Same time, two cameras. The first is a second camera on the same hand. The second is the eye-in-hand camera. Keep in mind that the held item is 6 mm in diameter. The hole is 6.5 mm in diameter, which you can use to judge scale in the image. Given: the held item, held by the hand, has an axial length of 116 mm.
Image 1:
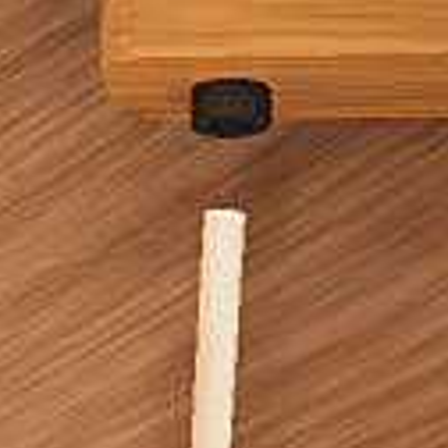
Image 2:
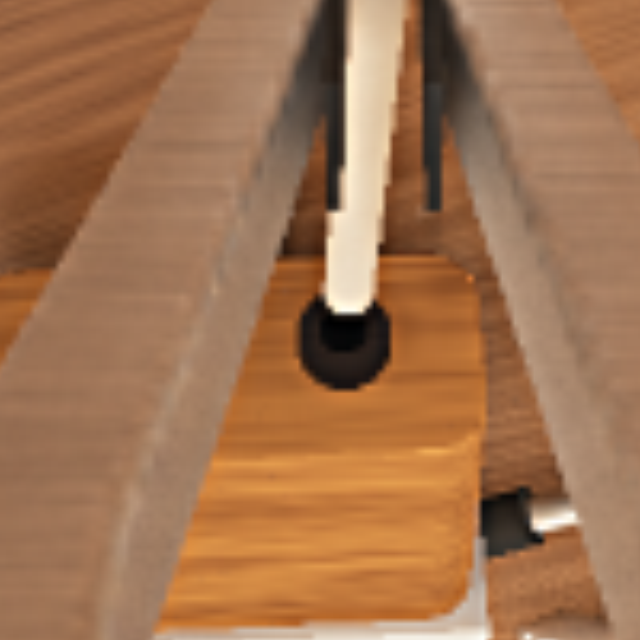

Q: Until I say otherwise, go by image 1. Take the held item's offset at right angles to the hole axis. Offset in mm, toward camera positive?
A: 2 mm
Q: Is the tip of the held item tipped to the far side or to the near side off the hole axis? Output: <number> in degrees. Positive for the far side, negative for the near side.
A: +2
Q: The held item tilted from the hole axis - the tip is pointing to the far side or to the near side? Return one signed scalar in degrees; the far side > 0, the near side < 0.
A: +2
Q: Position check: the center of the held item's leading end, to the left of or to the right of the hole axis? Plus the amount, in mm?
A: left, 1 mm
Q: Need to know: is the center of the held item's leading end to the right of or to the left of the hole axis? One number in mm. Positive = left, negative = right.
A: +1
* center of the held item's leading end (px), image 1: (224, 214)
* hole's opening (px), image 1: (230, 126)
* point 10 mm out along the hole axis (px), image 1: (229, 200)
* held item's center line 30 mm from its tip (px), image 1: (212, 421)
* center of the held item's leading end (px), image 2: (348, 292)
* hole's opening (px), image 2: (343, 330)
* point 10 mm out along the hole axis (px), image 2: (342, 290)
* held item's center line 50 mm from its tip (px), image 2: (370, 58)
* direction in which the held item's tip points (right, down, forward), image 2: [-0.06, 0.65, 0.75]
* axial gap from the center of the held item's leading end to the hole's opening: 12 mm
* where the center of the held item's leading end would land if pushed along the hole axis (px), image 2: (350, 341)
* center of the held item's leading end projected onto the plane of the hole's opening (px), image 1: (225, 123)
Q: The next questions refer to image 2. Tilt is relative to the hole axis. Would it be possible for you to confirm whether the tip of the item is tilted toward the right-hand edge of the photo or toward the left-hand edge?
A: It is tilted toward the left-hand edge.
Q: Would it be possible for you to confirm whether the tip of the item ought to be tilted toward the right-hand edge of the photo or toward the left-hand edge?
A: It ought to be tilted toward the right-hand edge.
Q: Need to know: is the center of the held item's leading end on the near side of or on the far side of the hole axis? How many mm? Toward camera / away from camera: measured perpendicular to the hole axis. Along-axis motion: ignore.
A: near side, 2 mm
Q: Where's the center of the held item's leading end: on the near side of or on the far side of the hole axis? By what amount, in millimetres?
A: near side, 2 mm
